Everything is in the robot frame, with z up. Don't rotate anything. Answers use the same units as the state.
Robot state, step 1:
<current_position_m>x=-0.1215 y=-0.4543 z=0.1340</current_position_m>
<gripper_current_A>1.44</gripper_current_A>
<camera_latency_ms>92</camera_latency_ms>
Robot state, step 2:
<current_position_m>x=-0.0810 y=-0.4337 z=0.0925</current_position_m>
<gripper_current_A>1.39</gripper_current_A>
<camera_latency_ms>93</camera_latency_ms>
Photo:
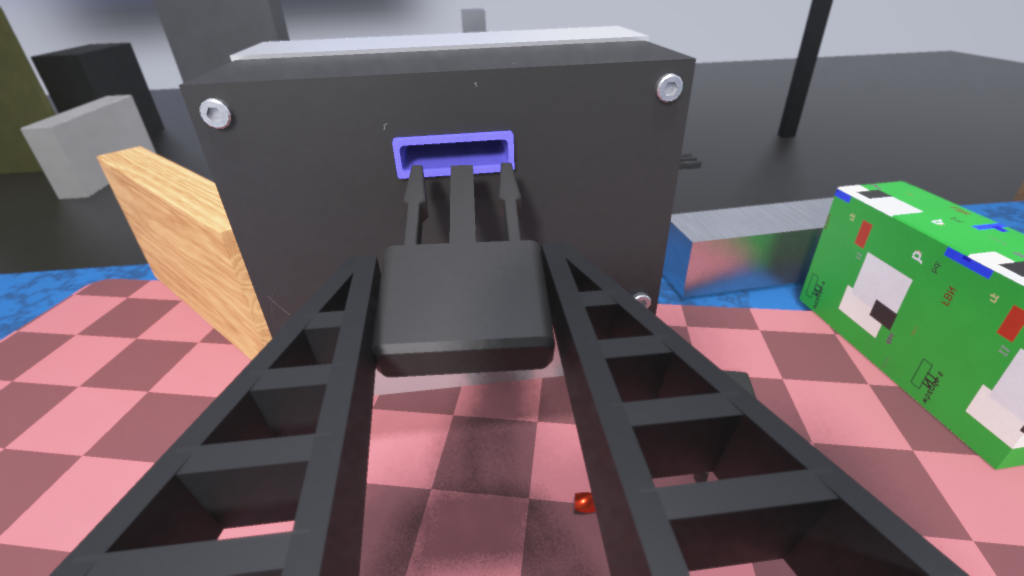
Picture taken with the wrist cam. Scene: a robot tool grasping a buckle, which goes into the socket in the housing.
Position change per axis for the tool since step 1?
x=0.0405 y=0.0206 z=-0.0415

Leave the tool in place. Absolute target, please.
x=-0.0810 y=-0.4337 z=0.0925
